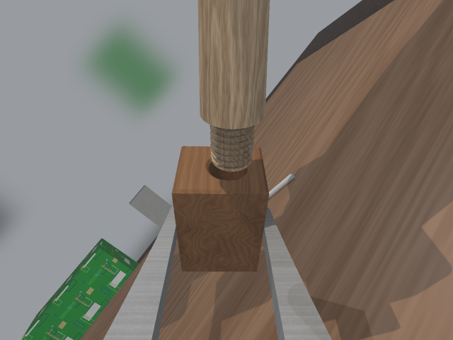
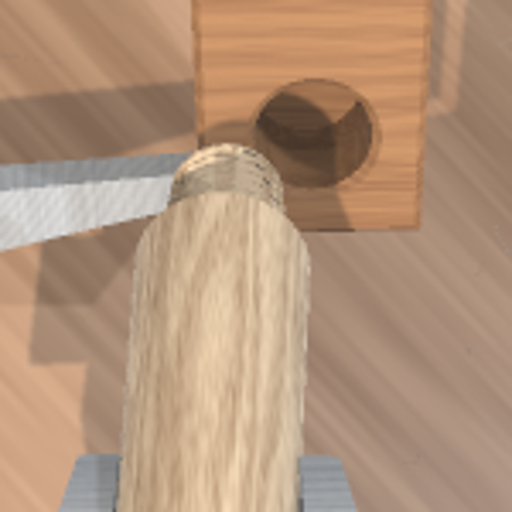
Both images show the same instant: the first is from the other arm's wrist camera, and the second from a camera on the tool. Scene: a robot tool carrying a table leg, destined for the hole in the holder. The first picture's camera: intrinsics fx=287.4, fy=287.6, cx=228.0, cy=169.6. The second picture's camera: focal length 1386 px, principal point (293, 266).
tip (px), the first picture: (231, 159)
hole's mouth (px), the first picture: (228, 165)
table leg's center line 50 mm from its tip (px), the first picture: (233, 13)
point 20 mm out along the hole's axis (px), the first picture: (229, 126)
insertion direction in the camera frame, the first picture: [-0.03, 0.78, 0.62]
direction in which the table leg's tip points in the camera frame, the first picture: [0.00, 0.77, 0.64]
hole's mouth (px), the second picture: (313, 141)
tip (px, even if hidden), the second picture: (226, 192)
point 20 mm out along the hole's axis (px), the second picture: (320, 211)
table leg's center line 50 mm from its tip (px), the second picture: (213, 414)
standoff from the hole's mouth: 12.8 mm
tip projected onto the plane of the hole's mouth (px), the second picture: (227, 148)
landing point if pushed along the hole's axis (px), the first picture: (230, 184)

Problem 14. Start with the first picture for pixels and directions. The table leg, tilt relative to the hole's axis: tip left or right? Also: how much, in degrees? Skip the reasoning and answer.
right, 1°

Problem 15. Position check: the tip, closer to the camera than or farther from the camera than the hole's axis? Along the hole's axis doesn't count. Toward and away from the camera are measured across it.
closer

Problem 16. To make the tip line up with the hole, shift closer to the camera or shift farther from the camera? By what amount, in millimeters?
farther, 12.6 mm

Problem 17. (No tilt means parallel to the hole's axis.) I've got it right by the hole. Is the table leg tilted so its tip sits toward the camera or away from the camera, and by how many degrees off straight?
Tip away from the camera, 2°

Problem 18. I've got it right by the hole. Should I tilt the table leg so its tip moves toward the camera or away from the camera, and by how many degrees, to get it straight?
Tip toward the camera, 2°

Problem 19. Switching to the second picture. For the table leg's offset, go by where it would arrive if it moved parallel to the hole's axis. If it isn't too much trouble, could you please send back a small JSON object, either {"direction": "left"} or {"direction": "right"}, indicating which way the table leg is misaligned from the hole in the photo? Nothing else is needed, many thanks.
{"direction": "left"}

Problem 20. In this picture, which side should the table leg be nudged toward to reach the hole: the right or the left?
It should be nudged toward the right.
